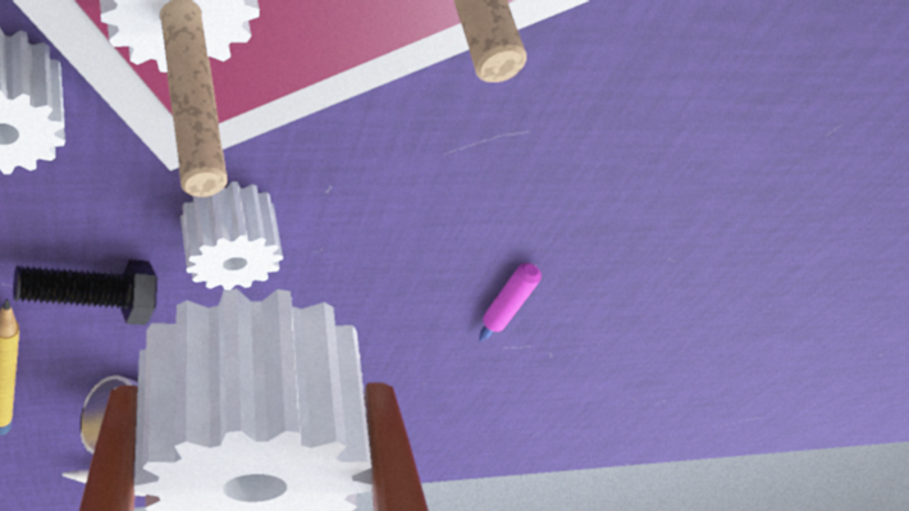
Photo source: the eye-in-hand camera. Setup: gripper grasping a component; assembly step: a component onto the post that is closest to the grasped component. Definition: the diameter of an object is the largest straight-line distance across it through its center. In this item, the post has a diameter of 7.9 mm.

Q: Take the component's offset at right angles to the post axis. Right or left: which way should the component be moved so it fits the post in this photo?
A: left
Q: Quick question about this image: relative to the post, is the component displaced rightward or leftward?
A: It's displaced rightward.
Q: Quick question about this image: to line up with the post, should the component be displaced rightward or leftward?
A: It should be displaced leftward.
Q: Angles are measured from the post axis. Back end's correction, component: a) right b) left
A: a
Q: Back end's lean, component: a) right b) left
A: b
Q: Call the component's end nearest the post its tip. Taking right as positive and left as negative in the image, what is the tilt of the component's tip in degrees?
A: 5.4°
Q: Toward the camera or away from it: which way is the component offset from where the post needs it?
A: Toward
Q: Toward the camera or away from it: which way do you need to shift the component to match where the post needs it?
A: Away
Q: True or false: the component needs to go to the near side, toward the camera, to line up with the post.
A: False
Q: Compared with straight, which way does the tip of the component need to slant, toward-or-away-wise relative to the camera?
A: Toward the camera
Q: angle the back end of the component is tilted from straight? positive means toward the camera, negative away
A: +6.6°
